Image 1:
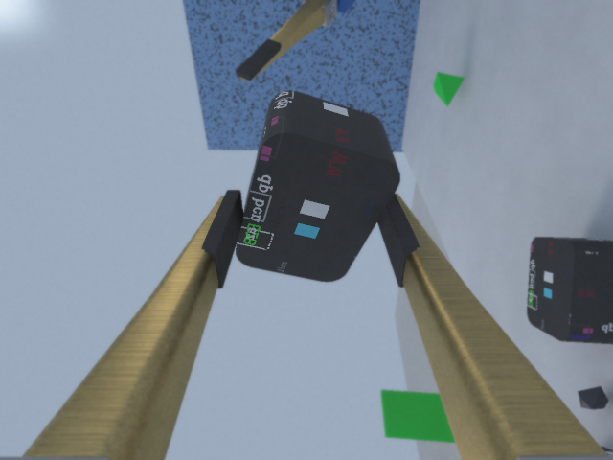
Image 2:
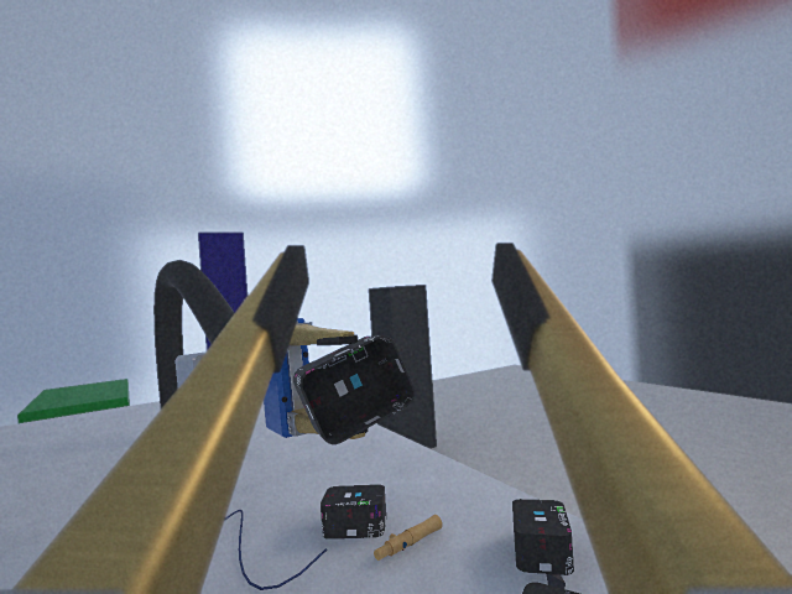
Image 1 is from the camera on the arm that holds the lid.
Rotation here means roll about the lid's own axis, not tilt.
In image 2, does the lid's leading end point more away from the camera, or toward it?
Toward

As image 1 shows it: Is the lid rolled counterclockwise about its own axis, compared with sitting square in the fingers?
No
